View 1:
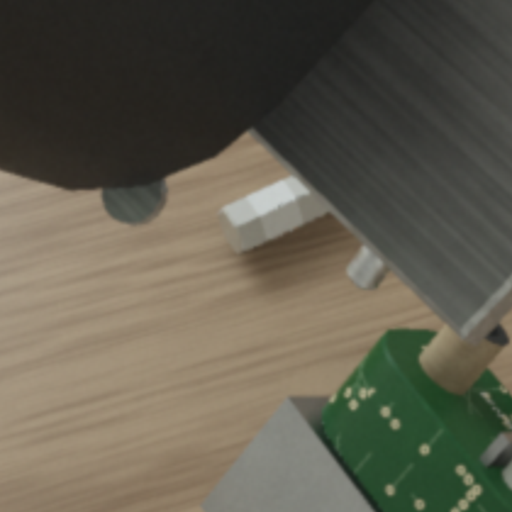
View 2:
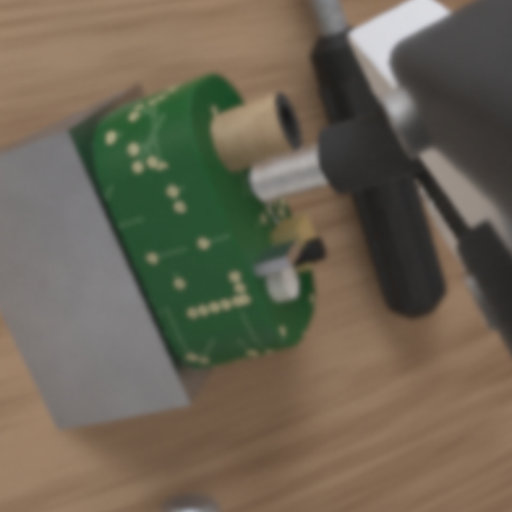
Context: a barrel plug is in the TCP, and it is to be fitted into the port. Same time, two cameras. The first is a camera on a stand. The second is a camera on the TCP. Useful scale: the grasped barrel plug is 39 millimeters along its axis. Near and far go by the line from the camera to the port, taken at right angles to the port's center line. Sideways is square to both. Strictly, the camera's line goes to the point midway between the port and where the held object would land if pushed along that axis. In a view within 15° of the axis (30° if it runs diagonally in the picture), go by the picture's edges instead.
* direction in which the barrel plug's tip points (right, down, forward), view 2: [-0.80, 0.32, 0.50]
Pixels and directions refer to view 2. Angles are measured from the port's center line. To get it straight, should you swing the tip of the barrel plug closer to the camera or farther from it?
closer
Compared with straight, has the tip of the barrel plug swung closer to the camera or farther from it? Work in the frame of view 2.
farther
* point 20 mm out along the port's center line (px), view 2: [398, 82]
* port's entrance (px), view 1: [484, 324]
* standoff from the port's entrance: 6.5 mm
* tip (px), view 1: [359, 281]
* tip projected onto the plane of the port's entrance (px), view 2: [213, 197]
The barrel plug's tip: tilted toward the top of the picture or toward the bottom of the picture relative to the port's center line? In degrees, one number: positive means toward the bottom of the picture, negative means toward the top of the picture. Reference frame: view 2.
-1.6
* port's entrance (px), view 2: [288, 121]
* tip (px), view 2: [257, 183]
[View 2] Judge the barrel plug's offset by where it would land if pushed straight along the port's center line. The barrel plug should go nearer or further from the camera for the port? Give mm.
Further, 40.3 mm.
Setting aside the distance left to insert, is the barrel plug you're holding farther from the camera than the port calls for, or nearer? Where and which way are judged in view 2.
Nearer
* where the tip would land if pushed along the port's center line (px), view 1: [335, 311]
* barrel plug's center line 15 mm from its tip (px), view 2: [362, 152]
